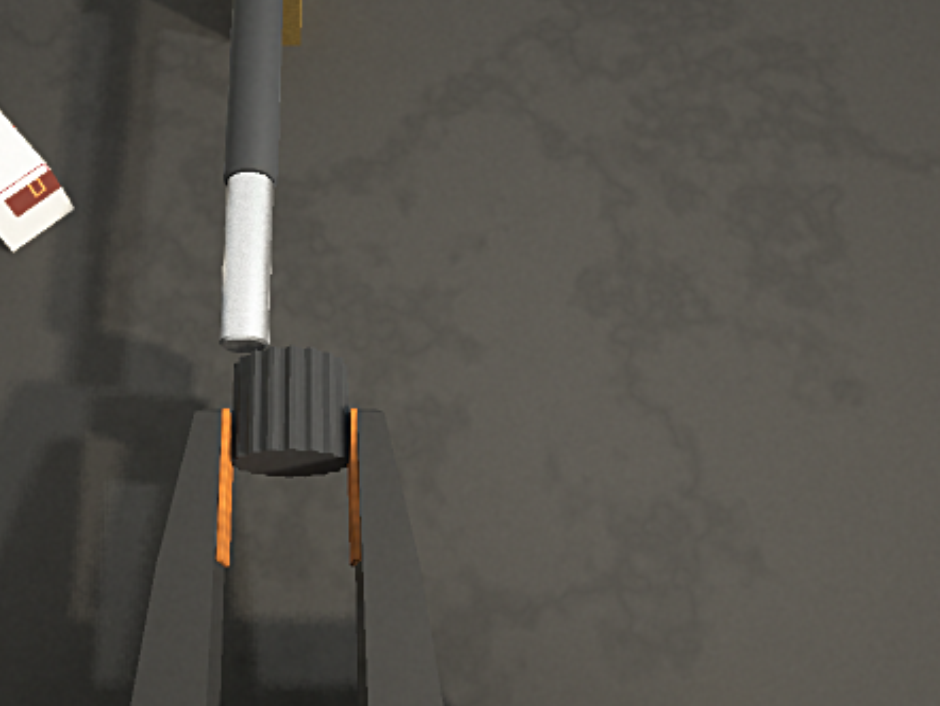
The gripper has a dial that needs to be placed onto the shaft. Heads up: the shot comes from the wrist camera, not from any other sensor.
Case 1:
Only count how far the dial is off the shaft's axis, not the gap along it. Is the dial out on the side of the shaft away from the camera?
Yes

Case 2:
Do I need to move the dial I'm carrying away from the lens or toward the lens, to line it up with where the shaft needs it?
I need to move it toward the lens.

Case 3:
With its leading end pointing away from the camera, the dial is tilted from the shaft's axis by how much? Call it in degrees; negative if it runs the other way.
4

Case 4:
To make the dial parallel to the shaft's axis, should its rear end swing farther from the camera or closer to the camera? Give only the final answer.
farther

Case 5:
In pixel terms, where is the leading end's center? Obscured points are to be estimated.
x=290, y=368

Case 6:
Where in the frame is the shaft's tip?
x=243, y=346

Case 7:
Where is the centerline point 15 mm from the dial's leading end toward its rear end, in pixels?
x=290, y=449

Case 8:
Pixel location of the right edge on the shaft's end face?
x=265, y=347

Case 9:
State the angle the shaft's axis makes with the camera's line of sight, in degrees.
70 degrees

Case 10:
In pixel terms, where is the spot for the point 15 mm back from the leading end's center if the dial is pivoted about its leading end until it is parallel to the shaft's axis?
x=289, y=451

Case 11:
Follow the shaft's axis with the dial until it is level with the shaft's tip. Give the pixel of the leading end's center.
x=291, y=356
